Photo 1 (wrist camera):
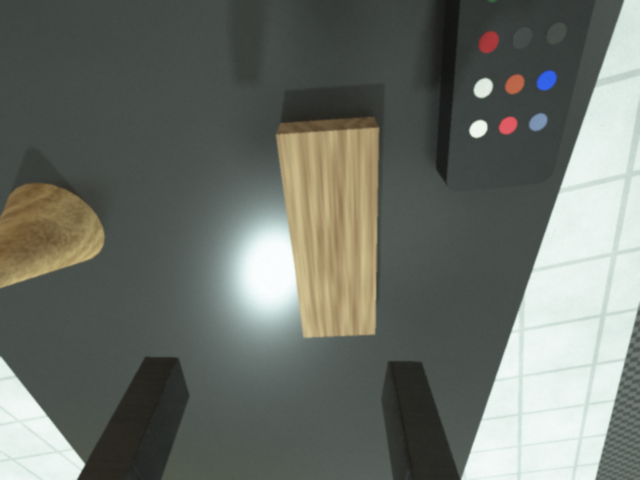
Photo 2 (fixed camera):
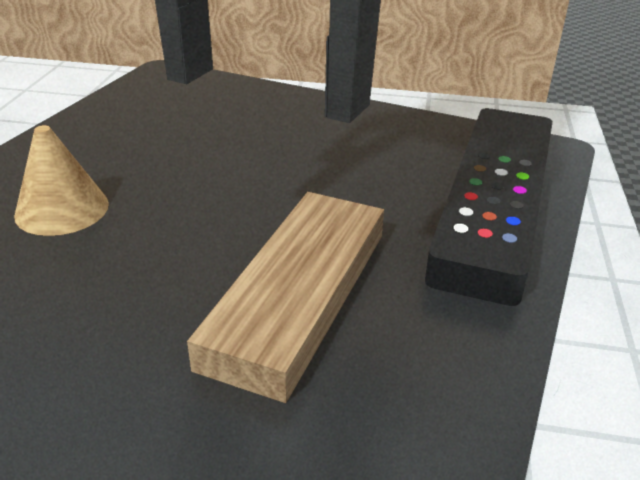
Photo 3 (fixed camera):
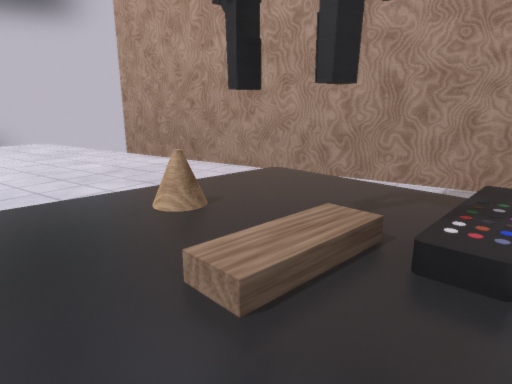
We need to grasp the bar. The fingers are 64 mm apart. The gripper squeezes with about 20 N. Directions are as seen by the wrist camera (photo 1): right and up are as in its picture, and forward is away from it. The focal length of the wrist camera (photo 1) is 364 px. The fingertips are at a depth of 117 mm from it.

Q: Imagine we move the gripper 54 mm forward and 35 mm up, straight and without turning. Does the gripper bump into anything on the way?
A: No
